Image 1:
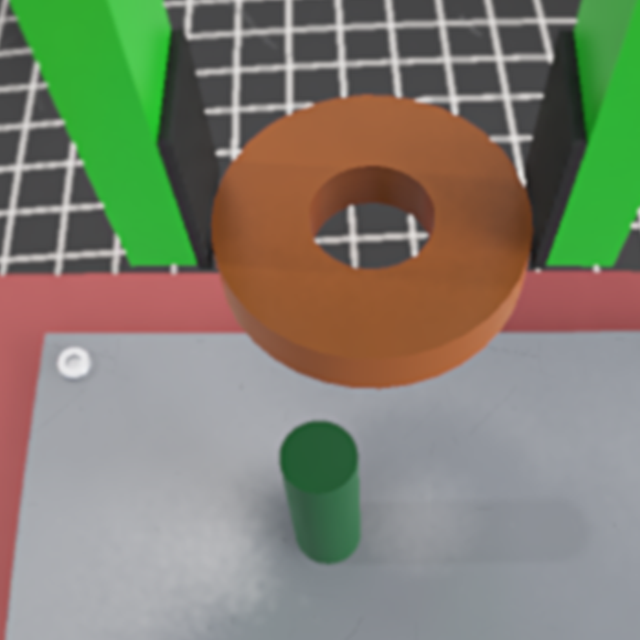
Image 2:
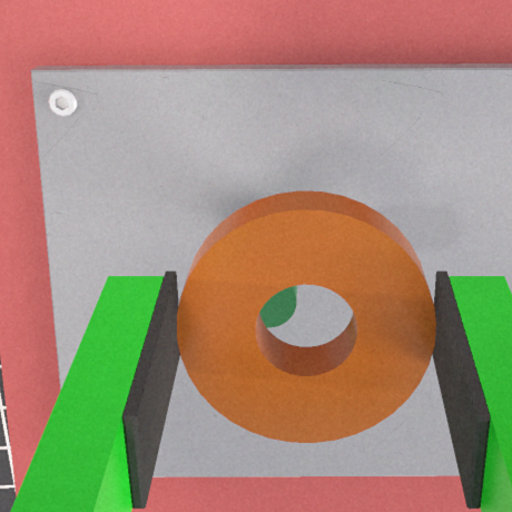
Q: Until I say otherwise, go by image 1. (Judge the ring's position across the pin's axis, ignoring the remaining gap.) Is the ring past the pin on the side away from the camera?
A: Yes

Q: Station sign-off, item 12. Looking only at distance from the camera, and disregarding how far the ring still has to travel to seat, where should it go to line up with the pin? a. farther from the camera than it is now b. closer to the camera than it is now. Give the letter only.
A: b

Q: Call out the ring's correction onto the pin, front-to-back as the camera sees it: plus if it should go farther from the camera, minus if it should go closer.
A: -11.3 mm

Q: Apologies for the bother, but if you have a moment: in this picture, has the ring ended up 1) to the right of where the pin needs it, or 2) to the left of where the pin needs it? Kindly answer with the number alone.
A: 1

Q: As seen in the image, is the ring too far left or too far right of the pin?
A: Too far right

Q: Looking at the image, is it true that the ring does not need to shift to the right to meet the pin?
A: Yes
